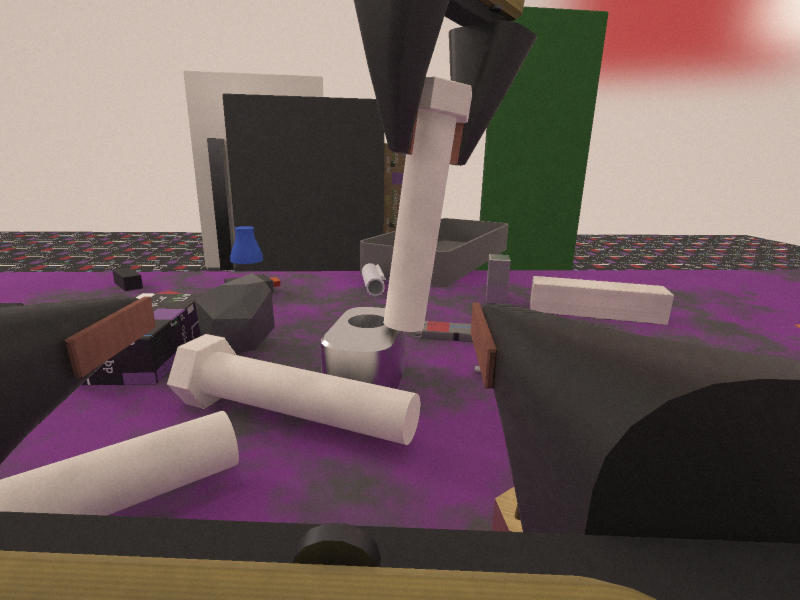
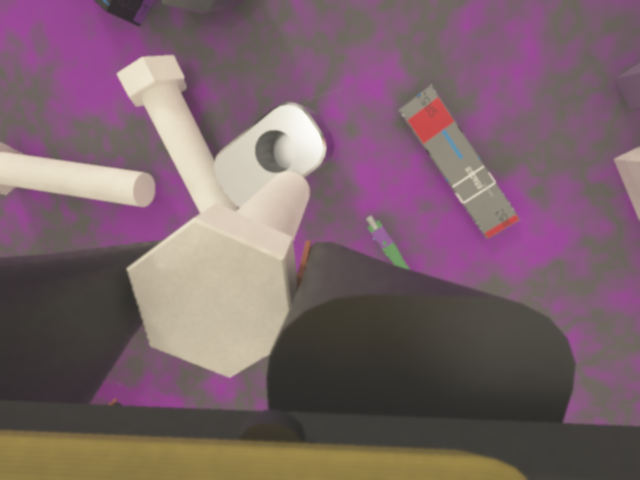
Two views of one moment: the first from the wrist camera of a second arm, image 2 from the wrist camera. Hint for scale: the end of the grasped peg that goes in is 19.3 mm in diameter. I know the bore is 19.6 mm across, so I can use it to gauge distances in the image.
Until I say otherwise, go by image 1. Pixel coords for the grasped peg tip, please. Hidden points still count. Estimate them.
(403, 325)

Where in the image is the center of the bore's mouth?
(367, 320)

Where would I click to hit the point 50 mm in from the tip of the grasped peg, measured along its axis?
(419, 219)

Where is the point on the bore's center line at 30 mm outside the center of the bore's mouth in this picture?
(367, 261)

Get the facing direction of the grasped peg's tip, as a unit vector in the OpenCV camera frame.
[-0.14, 0.96, 0.24]

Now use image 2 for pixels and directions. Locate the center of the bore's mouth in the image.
(274, 151)

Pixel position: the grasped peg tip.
(289, 192)

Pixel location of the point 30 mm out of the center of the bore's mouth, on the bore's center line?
(251, 155)

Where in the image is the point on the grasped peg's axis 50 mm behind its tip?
(269, 220)

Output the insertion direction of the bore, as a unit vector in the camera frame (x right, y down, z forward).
[0.17, -0.29, 0.94]

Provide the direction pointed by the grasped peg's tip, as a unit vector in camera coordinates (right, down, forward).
[0.05, -0.33, 0.94]

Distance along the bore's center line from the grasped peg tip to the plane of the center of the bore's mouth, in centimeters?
0.14 cm

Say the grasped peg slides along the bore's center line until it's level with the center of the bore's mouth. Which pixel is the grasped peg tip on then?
(290, 191)

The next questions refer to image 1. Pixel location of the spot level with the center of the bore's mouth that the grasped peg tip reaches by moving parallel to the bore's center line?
(403, 327)

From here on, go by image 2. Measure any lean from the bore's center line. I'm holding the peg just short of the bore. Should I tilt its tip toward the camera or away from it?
Toward the camera.

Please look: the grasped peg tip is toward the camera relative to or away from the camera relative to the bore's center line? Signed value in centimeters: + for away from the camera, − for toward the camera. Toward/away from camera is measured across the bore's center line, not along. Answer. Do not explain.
-0.03

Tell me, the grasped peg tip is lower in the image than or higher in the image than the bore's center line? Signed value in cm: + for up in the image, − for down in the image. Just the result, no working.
-1.95

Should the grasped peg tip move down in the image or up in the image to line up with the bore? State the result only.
up

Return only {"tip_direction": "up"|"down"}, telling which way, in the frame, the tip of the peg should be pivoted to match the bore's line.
{"tip_direction": "down"}

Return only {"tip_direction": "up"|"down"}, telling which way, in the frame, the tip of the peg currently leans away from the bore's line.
{"tip_direction": "up"}
